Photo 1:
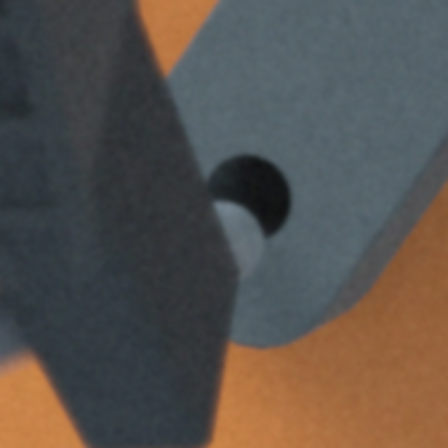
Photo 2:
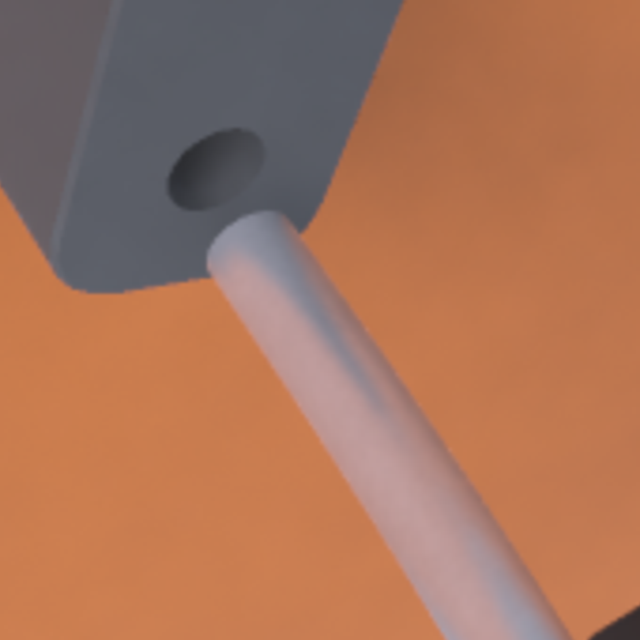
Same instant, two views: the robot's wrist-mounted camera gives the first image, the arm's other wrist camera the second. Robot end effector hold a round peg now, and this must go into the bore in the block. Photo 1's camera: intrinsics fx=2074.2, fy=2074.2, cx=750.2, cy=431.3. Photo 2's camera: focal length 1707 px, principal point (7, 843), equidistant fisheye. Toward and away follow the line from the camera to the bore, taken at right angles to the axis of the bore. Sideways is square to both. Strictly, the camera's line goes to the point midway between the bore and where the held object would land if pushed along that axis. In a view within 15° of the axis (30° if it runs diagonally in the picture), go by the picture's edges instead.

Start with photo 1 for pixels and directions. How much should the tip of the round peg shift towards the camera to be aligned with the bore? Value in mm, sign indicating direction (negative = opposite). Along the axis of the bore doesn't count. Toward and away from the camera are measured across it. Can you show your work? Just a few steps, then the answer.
Photo 1: tip at (223, 242), bore at (248, 198)
Photo 2: tip at (249, 246), bore at (216, 170)
Let g be the gap along the axis, d the offset away from photo 1's camera, and s the offset downward in photo 1
s ≈ 2.9 mm
In photo 1 it looks 3.0 mm out along the axis: 0.26 g + 0.97 d - 0.03 s = 3.0
In photo 2 it looks 5.6 mm out along the axis: 0.79 g + 0.14 d + 0.6 s = 5.6
Solving: g = 4.5 mm, d = 2.0 mm
So: 2.0

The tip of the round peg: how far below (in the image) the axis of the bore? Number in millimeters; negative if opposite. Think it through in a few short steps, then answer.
Tip at (223, 242), bore at (248, 198)
Gap along the axis ≈ 4.6 mm
Pushed straight in, it lands at (238, 237)
Its miss has a component of 34.6 px toward the bottom of the picture
Scale that way ≈ 11.76 px/mm
Offset = 34.6 / 11.76 = 2.9 mm
So: 2.9

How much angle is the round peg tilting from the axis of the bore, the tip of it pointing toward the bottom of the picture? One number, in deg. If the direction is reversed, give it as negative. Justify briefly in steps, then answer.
Tip at (223, 242)
10 mm back along its center line: (190, 253)
If it were straight, that would be at (190, 253)
The difference has a component of 0.0 px toward the top of the picture
At about 12.74 px/mm, that's 0.0 / 12.74 = 0.0 mm
Its back end leans asin(0.0 / 10) = 0° that way
So: 0
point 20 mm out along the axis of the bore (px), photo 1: (181, 216)
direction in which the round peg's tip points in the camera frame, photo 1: [0.02, -0.18, 0.98]
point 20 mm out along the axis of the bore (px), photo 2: (361, 376)
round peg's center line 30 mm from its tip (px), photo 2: (473, 582)
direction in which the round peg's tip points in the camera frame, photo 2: [-0.40, -0.84, 0.37]
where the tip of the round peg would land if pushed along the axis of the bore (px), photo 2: (219, 203)

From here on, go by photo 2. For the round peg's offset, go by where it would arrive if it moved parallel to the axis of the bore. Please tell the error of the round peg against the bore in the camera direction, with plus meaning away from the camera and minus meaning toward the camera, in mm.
+3.3 mm
